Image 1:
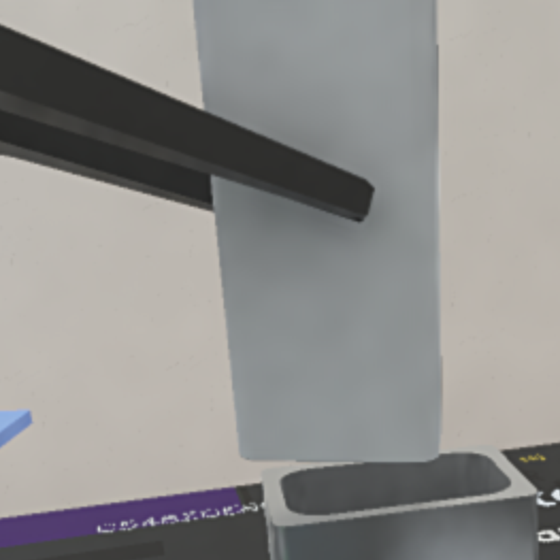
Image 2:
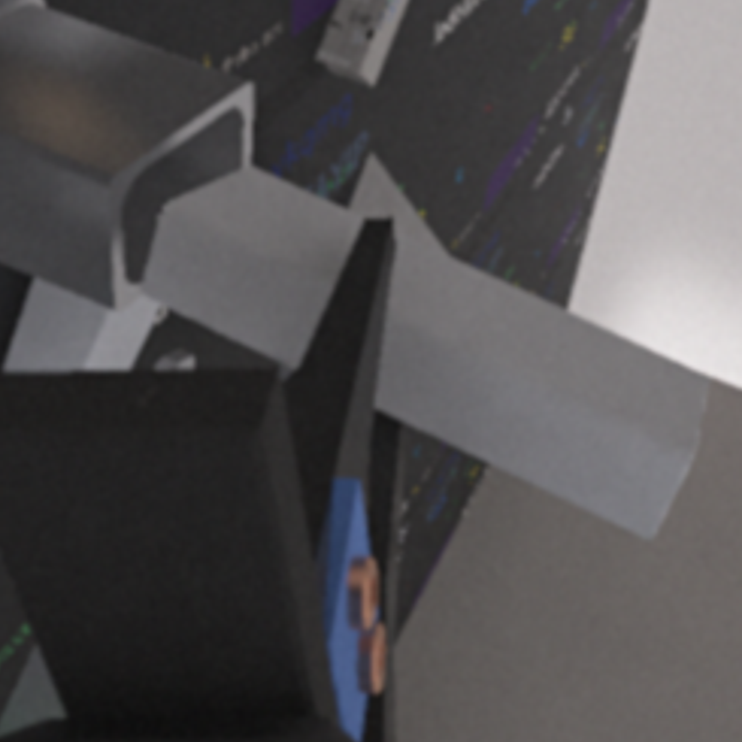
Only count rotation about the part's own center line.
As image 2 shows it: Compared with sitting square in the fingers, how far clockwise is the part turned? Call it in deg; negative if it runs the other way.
15.6

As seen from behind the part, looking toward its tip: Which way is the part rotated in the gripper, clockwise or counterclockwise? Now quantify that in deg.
15.6° clockwise

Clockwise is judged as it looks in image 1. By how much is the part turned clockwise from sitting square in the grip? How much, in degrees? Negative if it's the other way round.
15.6

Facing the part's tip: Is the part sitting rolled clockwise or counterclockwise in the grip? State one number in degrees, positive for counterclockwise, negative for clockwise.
15.6
